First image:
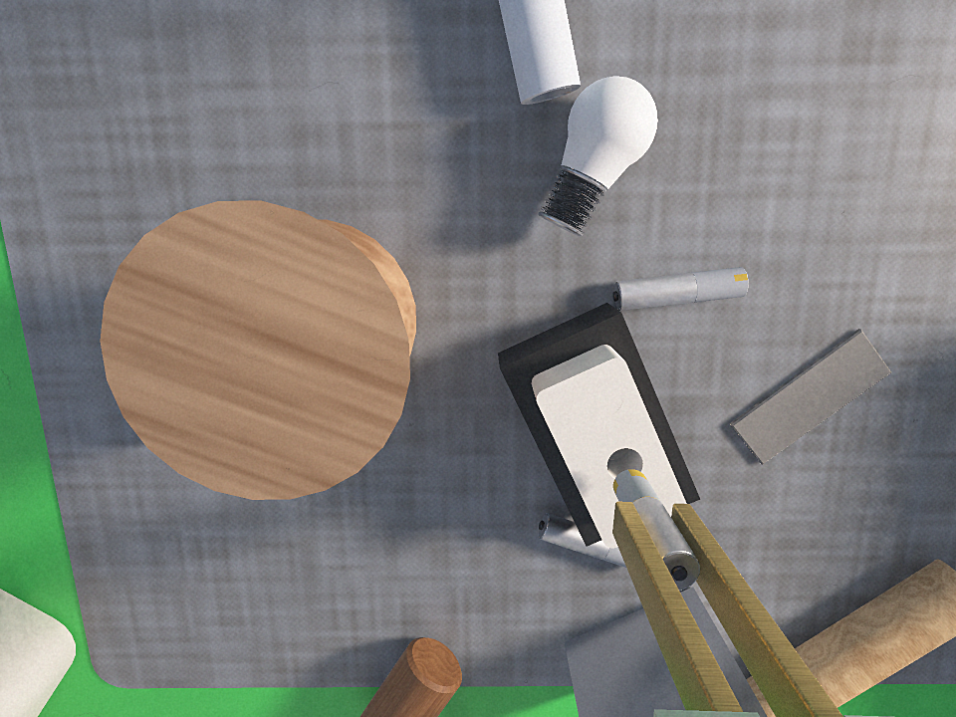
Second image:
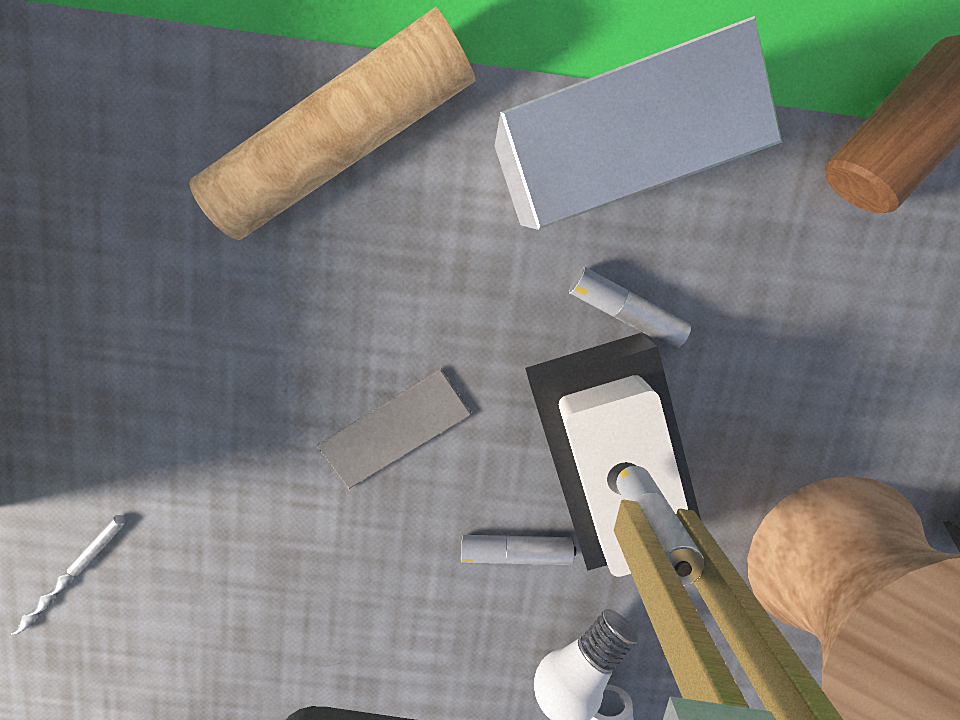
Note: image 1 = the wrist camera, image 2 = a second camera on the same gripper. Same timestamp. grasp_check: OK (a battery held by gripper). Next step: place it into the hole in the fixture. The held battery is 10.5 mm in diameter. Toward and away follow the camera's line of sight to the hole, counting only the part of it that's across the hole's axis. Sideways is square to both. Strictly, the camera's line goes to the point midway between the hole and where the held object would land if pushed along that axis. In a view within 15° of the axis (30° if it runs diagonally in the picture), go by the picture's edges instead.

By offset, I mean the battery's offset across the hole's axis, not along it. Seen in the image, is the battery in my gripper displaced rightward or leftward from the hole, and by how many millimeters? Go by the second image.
Rightward, 2.0 mm
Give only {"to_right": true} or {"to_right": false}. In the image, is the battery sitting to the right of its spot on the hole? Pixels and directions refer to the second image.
{"to_right": true}
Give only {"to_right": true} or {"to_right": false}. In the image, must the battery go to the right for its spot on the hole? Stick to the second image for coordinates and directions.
{"to_right": false}
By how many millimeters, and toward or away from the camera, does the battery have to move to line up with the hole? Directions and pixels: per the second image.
2.2 mm away from the camera.
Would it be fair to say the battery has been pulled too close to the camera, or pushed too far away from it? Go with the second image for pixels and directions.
pulled
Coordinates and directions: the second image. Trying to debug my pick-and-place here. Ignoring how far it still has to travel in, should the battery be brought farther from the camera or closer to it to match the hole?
Farther
